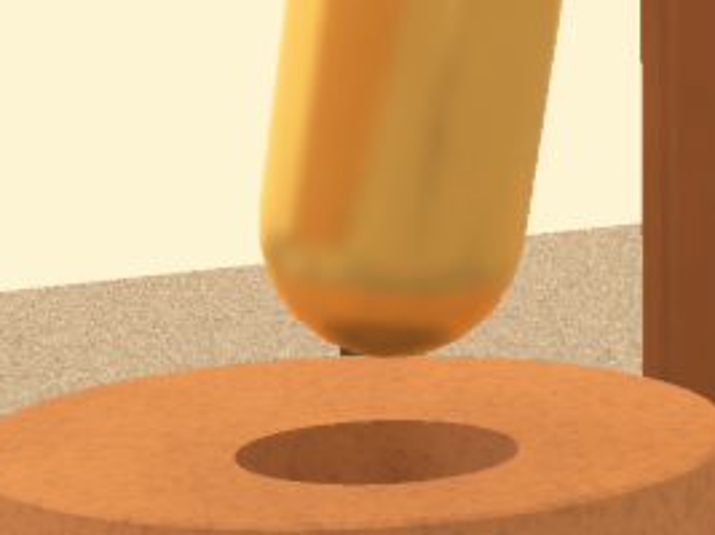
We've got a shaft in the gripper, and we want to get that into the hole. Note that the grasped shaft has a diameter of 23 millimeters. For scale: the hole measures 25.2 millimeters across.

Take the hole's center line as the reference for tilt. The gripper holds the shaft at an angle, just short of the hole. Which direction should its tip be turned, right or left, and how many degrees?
Right, 10 degrees
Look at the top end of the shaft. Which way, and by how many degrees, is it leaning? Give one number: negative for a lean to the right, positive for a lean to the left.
-10°
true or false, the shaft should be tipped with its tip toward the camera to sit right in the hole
true
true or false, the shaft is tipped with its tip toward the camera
false
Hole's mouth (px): (376,451)
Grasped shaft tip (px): (373,350)
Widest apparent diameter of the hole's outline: 285 px
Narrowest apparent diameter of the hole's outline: 64 px
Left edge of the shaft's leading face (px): (347,347)
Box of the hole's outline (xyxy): [234, 420, 519, 484]
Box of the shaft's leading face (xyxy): [347, 343, 399, 358]
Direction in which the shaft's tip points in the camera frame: [-0.13, 0.93, 0.34]
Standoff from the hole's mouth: 9 mm
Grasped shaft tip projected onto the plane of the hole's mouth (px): (377,455)
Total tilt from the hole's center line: 10°
